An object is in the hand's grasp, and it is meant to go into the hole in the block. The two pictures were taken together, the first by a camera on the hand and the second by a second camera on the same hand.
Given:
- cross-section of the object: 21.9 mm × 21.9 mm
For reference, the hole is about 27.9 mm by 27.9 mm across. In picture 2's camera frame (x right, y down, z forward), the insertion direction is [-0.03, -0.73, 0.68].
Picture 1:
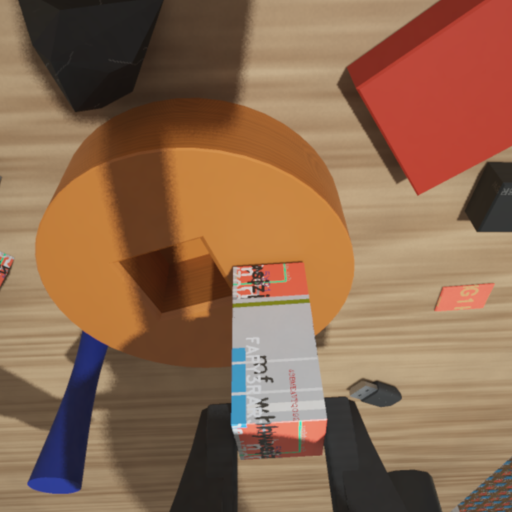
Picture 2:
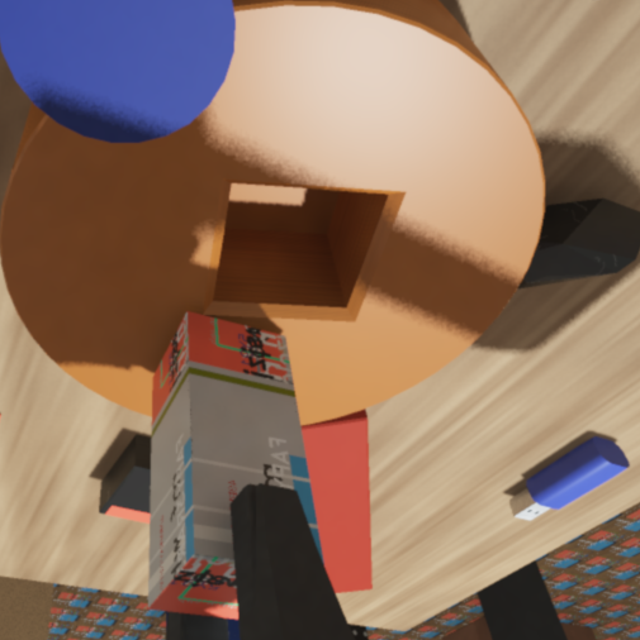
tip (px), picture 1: (270, 287)
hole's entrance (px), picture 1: (178, 283)
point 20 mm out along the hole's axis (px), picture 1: (172, 334)
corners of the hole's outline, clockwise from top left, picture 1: (117, 266), (199, 242), (234, 299), (161, 317)
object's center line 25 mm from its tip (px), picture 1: (274, 352)
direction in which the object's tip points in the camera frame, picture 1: [-0.03, -0.73, 0.68]
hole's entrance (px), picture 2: (295, 258)
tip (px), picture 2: (217, 356)
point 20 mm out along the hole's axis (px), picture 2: (312, 335)
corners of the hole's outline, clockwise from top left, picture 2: (232, 190), (391, 200), (348, 314), (213, 307)
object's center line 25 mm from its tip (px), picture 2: (223, 455)
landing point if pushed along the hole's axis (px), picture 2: (216, 353)
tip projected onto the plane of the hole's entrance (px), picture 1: (269, 285)

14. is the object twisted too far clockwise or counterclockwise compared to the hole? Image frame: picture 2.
clockwise

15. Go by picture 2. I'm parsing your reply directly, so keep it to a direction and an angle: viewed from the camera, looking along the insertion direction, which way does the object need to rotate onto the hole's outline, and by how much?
counterclockwise 15°

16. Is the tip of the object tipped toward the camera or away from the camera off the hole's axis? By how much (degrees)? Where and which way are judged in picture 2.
0°

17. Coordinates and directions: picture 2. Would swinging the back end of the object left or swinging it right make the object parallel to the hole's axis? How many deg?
0°

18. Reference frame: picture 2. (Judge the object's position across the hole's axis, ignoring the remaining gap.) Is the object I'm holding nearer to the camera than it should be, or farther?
It's farther than it should be.

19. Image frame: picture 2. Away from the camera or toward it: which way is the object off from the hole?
away

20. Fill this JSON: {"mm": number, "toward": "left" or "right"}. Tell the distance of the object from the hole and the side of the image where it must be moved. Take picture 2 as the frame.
{"mm": 18.1, "toward": "right"}

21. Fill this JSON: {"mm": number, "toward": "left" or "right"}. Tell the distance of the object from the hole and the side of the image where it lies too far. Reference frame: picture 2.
{"mm": 18.1, "toward": "left"}

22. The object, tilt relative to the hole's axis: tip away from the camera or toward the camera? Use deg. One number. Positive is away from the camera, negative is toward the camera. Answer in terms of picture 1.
0

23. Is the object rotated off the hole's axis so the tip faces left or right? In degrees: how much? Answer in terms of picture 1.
0°
